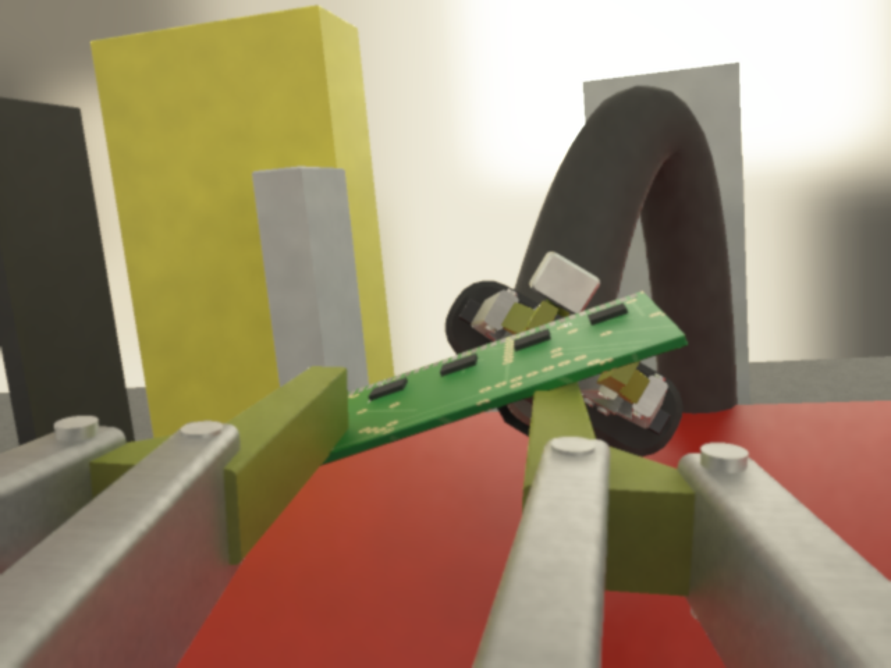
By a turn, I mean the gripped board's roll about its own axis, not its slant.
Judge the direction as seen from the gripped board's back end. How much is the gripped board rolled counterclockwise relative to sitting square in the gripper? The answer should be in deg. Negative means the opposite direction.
20.4
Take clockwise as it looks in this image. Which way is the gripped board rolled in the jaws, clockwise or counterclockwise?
Counterclockwise
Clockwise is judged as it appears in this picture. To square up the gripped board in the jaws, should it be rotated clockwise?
Yes
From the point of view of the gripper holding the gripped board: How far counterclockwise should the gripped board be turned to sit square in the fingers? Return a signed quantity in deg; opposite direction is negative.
-20.4
